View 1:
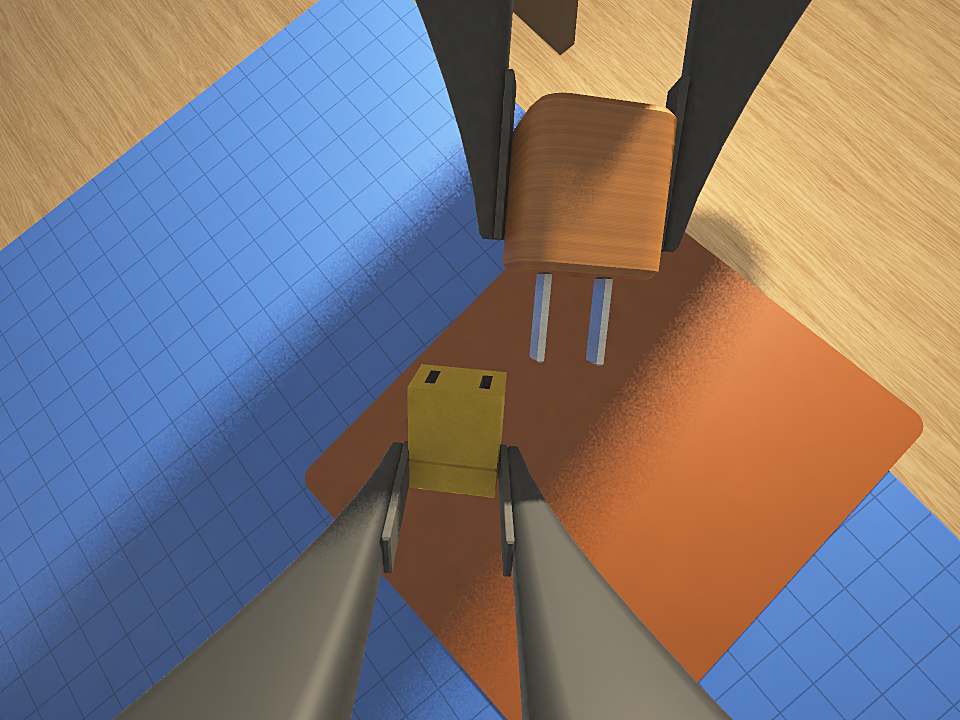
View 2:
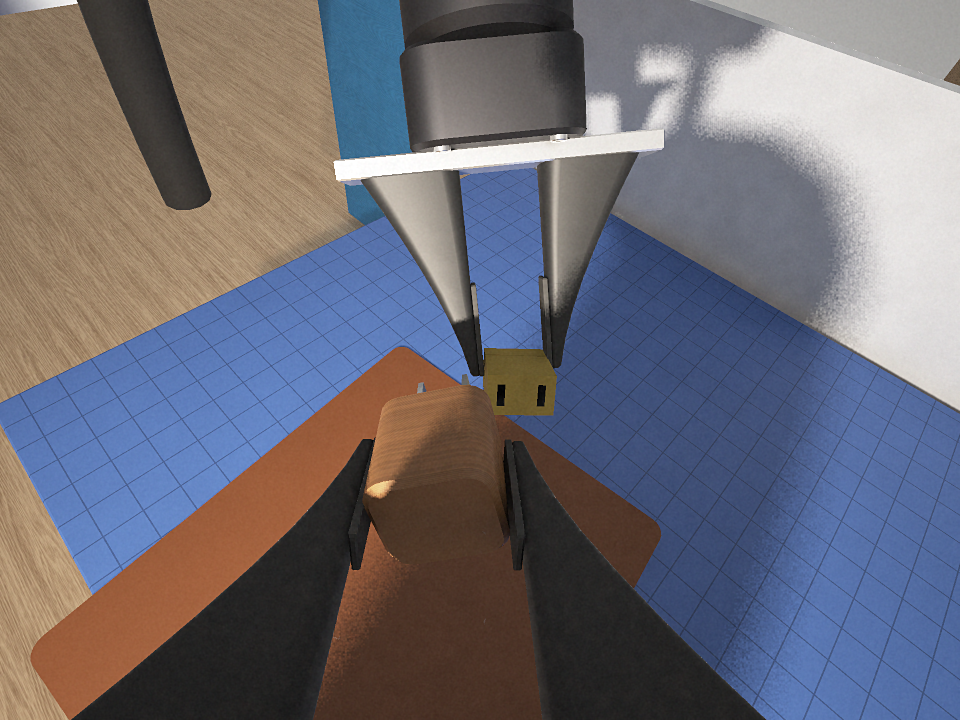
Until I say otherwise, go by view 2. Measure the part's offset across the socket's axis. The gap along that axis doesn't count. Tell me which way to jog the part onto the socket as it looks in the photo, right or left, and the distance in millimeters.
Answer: Right, 22.3 millimeters
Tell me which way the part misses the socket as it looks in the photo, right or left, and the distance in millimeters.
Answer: Left, 22.3 millimeters
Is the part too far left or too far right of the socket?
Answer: left
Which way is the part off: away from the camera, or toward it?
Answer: toward
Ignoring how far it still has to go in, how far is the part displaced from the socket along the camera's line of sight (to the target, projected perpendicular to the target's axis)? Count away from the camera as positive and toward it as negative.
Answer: -9.8 mm
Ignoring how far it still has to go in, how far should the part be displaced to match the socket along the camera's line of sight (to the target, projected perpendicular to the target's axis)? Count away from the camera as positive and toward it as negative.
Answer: +9.8 mm
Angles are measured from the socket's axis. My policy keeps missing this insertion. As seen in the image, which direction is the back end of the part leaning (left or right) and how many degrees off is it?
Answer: Left, 2 degrees
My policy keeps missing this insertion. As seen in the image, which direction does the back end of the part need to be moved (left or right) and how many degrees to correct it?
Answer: Right, 2 degrees
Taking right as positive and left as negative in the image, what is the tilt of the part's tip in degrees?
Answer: 2°
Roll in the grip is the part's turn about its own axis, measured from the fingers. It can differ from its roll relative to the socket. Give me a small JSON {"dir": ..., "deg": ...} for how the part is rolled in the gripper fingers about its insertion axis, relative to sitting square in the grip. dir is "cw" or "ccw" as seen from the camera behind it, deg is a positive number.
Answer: {"dir": "ccw", "deg": 14}
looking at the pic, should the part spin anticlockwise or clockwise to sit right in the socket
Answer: clockwise
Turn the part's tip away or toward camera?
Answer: away
